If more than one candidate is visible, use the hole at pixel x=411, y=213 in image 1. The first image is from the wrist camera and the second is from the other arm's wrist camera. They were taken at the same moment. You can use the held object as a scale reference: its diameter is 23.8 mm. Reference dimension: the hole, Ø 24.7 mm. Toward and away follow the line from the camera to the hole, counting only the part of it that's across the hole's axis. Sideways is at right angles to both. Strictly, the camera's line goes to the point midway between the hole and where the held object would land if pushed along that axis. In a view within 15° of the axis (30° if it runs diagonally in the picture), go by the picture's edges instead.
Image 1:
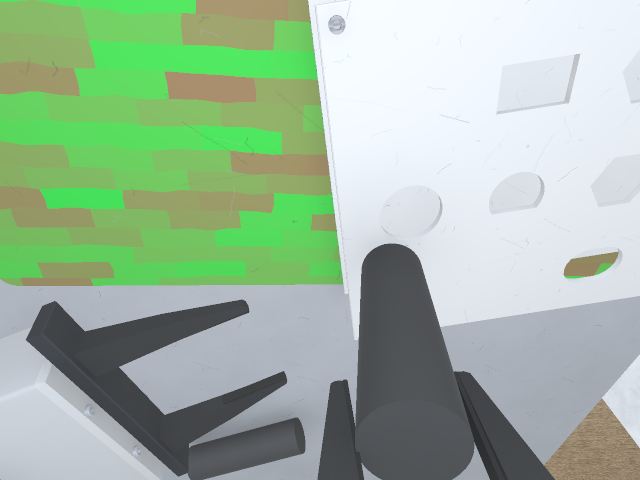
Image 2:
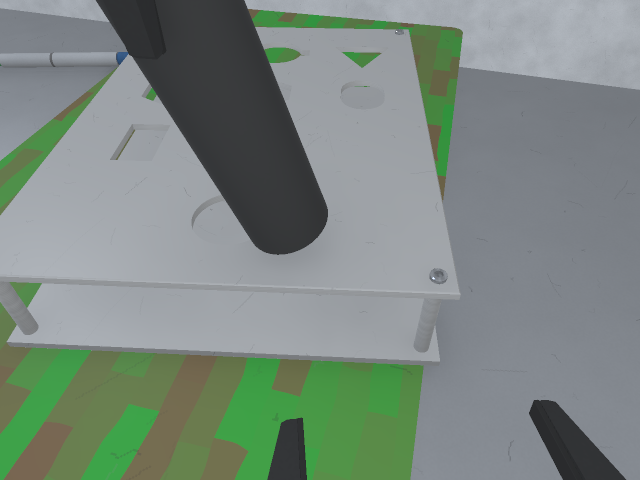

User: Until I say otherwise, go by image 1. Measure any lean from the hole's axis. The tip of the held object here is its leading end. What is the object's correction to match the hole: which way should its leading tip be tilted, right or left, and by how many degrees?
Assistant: Left, 4 degrees
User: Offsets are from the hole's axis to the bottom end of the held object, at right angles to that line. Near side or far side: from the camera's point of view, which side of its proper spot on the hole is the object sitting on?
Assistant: Far side
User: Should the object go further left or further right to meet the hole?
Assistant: right
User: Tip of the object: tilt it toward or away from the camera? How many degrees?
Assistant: Toward, 17°
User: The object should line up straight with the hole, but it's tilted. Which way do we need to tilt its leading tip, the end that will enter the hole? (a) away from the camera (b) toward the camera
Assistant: b
